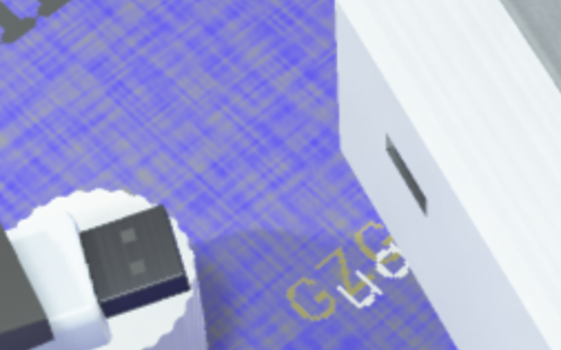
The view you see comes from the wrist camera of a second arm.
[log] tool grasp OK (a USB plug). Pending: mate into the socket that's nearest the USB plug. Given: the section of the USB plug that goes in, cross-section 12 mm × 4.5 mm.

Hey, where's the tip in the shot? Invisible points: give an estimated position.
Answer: (177, 246)
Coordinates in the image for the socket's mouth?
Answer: (406, 174)
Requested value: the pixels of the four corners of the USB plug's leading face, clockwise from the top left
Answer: (163, 202), (170, 220), (192, 291), (185, 274)
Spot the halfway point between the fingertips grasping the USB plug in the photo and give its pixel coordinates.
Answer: (38, 314)
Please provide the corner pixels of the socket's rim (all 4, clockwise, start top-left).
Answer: (385, 131), (427, 199), (426, 218), (385, 150)
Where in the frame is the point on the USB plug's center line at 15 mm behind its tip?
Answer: (70, 283)
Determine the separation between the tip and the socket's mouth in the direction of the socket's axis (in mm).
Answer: 33.0 mm
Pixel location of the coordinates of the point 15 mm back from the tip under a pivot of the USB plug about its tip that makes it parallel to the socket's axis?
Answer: (73, 291)
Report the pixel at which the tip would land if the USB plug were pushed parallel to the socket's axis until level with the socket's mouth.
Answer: (399, 151)
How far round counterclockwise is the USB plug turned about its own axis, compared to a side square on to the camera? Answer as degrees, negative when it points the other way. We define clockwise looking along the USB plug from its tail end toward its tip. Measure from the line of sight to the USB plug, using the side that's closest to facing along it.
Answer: +34.5
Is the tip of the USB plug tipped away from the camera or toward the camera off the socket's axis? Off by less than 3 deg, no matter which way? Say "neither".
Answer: Toward
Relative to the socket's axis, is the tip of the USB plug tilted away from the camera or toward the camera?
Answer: Toward
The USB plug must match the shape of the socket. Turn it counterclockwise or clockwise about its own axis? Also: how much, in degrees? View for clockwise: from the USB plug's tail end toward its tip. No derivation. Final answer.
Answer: Clockwise, 4.7 deg
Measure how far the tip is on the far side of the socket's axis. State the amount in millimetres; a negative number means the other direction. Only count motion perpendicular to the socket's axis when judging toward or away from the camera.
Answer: -1.7
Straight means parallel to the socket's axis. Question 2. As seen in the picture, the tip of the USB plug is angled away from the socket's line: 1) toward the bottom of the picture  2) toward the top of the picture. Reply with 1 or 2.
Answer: 1
